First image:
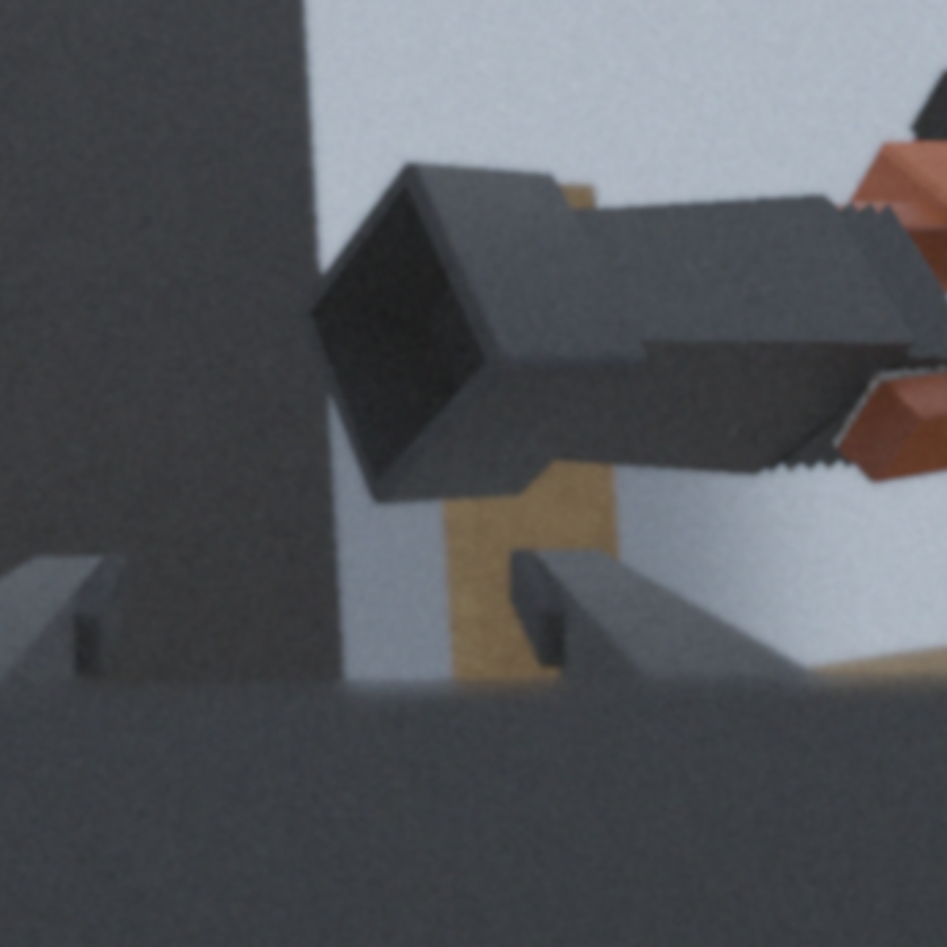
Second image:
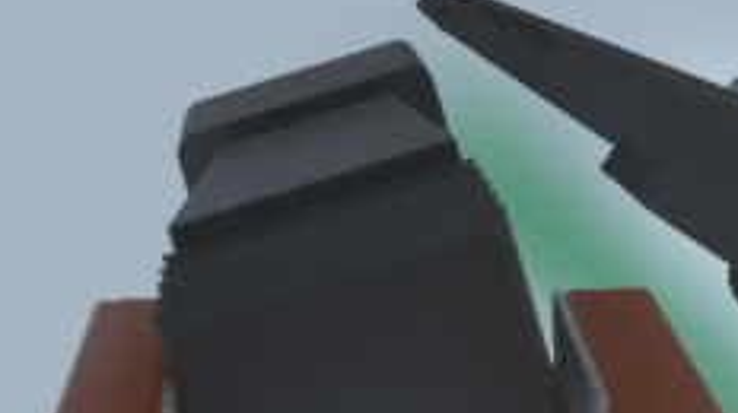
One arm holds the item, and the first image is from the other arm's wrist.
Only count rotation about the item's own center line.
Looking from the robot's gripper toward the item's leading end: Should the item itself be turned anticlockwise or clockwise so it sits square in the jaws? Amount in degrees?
Clockwise, 16°
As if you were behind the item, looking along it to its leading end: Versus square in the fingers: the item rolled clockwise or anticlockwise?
Anticlockwise
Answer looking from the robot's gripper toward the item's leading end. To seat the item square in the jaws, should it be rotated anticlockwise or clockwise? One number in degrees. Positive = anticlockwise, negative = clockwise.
-16
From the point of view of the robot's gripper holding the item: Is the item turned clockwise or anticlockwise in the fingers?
Anticlockwise
